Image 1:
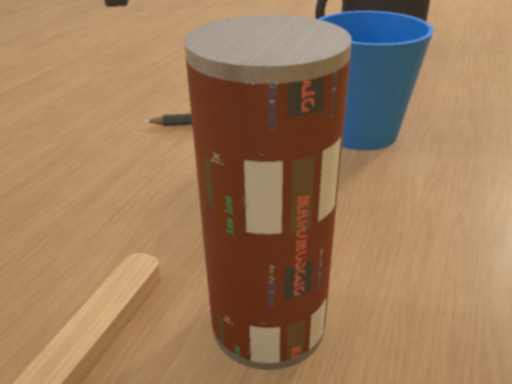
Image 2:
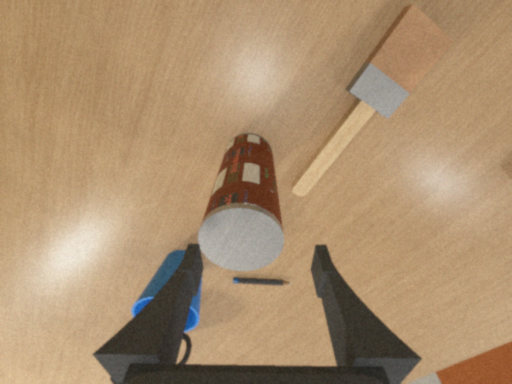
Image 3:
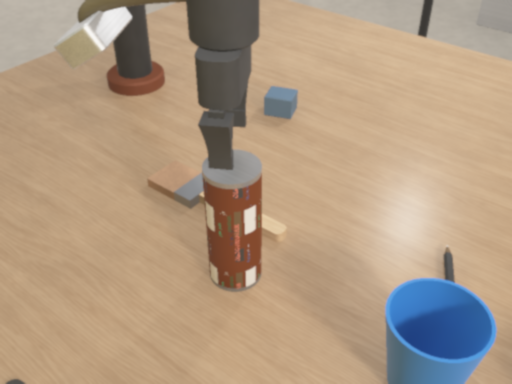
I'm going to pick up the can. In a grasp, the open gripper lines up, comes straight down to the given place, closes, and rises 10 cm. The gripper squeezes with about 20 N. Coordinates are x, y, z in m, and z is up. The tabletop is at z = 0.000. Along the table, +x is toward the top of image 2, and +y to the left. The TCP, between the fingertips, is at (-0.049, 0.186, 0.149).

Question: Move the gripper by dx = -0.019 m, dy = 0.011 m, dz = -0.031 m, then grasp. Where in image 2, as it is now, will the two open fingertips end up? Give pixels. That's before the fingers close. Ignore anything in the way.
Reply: (199, 240) and (285, 241)

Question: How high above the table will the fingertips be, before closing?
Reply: 0.118 m

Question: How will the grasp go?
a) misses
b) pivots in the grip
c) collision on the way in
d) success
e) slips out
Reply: d

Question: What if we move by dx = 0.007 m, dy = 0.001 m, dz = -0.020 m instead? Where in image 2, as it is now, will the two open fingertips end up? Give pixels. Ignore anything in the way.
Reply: (205, 222) and (305, 223)

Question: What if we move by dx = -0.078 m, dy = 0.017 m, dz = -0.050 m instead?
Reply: (205, 273) and (271, 273)

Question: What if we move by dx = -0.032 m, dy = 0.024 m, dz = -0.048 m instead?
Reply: (189, 237) and (265, 238)
